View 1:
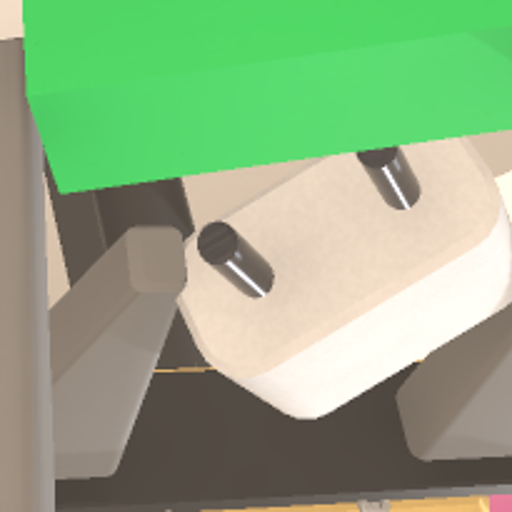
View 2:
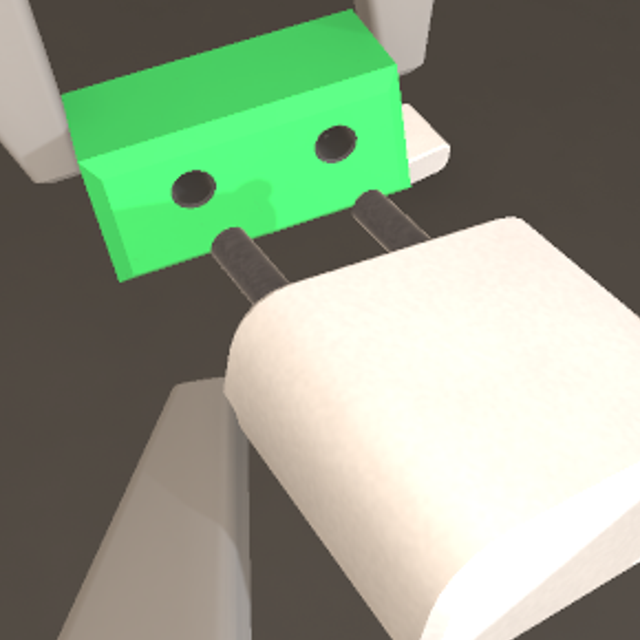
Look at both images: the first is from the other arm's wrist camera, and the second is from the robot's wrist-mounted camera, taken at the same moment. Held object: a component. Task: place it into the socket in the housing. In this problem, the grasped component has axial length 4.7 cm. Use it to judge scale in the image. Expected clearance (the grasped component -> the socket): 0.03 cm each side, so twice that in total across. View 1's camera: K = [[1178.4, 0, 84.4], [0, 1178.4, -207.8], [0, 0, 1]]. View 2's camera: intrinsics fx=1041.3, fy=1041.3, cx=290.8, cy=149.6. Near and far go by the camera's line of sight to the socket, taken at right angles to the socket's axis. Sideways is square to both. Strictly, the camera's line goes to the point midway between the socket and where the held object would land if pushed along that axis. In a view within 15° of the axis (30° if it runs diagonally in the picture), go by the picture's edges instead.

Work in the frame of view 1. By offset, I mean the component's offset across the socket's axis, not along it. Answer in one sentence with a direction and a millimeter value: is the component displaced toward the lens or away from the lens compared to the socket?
It is displaced 2.4 mm toward the lens.
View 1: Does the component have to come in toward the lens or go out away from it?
out
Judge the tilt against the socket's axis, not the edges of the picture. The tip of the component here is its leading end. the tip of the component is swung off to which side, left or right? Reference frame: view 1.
left
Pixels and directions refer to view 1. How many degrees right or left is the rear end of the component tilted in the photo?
13° right.
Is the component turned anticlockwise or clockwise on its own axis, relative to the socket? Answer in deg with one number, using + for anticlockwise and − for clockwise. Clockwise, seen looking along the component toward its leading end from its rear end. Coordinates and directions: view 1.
-17
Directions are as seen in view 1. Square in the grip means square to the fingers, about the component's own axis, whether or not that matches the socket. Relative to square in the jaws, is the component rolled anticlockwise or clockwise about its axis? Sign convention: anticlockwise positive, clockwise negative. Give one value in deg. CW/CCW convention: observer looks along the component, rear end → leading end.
-20
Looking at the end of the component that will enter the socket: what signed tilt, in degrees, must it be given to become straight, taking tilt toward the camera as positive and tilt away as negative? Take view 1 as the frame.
-9°
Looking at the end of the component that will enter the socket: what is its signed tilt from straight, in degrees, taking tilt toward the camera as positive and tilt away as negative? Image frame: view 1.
9°
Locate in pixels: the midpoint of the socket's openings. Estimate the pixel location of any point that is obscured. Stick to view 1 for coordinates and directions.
(287,96)
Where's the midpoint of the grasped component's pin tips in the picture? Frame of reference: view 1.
(295,193)
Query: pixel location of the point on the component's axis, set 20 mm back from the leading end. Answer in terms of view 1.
(336,244)
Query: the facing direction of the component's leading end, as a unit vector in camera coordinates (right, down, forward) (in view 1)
[-0.37, -0.55, -0.75]
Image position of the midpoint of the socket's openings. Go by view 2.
(265,166)
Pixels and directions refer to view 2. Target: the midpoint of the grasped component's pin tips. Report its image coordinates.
(298,220)
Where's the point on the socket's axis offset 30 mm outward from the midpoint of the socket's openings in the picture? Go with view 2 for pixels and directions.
(345,322)
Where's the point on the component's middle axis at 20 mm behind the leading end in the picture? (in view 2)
(405,333)
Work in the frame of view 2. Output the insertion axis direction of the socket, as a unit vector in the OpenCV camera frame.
[-0.29, -0.52, 0.80]
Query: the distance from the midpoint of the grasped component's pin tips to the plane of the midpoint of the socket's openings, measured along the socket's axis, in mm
15.0 mm
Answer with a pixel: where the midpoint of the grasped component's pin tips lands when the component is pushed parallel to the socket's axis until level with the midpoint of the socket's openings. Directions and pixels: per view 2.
(262,151)
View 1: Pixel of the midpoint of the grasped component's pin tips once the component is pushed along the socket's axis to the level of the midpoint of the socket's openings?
(292,119)
